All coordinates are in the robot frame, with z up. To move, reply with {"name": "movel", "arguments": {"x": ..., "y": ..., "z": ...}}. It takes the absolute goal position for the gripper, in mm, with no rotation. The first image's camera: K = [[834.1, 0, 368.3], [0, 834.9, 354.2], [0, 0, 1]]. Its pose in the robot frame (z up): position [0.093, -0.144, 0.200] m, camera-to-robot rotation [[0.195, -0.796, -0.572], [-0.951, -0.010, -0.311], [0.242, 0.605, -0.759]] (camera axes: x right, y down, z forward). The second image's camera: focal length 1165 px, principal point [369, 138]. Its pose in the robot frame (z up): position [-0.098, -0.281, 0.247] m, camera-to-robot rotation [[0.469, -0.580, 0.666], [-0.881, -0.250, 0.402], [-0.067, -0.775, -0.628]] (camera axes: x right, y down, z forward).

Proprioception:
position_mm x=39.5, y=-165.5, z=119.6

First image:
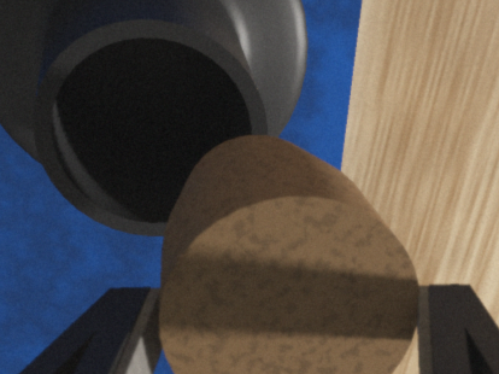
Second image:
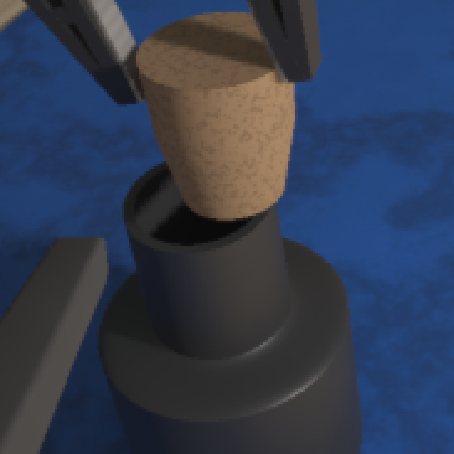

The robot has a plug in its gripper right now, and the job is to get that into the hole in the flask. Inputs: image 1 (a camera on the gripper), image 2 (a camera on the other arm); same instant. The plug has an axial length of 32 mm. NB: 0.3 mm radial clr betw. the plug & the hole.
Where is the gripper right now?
x=39.5, y=-165.5, z=119.6
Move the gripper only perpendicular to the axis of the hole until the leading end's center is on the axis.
{"name": "movel", "arguments": {"x": 43.6, "y": -151.8, "z": 119.6}}
